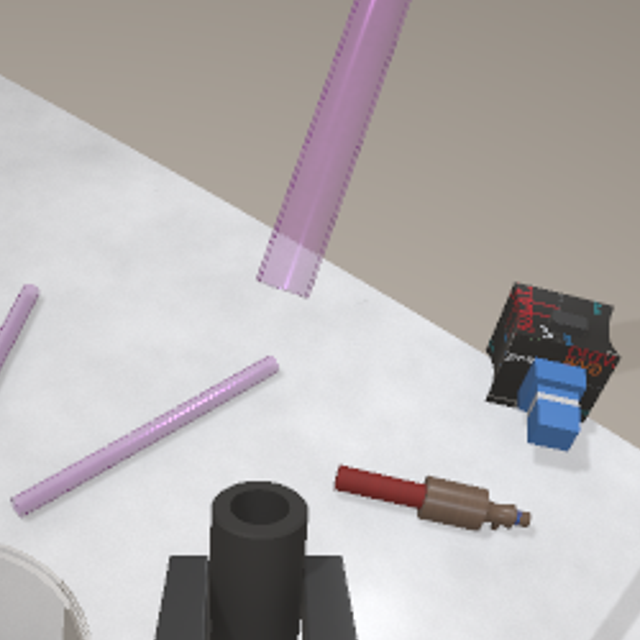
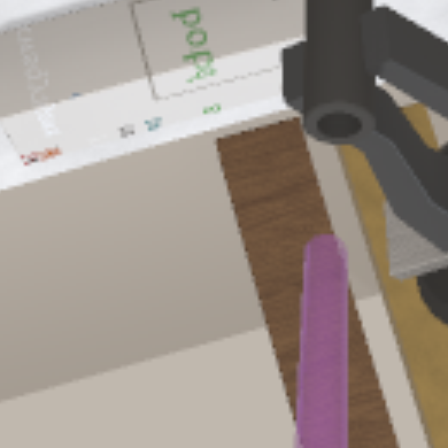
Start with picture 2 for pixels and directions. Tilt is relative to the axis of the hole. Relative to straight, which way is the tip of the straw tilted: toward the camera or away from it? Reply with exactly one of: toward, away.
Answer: away
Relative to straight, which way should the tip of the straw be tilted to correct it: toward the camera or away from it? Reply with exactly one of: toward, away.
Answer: toward
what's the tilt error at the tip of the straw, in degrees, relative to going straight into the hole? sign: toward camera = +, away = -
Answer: -30°
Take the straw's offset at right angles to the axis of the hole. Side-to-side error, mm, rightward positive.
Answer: -2 mm
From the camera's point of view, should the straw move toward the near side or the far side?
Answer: Toward the far side.
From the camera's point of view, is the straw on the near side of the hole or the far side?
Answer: The near side.
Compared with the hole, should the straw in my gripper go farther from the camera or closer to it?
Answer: It should go farther from the camera.
